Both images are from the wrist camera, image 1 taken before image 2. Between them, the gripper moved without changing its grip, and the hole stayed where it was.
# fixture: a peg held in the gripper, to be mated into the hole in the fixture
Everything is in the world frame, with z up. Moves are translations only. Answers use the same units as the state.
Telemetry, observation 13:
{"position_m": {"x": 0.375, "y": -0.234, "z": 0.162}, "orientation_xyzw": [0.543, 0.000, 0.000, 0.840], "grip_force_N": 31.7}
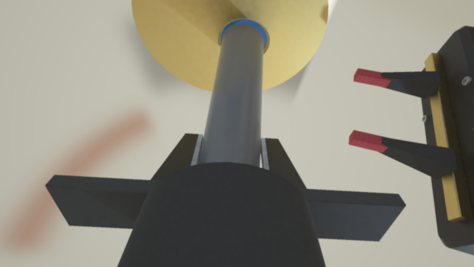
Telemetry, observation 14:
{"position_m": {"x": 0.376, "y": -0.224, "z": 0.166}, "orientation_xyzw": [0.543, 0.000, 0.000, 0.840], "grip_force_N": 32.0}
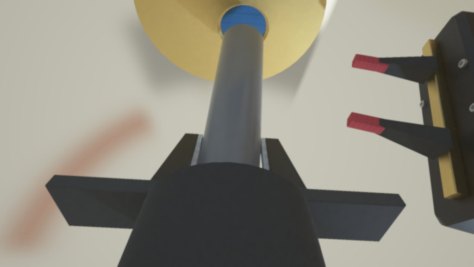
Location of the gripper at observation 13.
{"x": 0.375, "y": -0.234, "z": 0.162}
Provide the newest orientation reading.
[0.543, 0.000, 0.000, 0.840]
